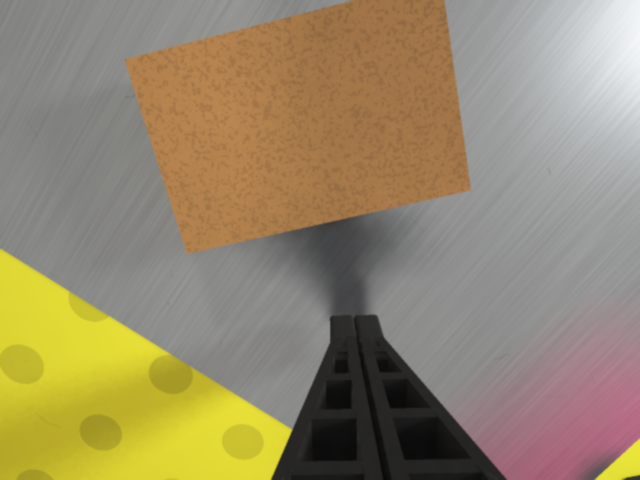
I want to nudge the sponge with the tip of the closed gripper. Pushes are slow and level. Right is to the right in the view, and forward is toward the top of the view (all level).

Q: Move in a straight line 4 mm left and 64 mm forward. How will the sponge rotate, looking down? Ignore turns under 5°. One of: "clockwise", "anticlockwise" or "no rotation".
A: anticlockwise
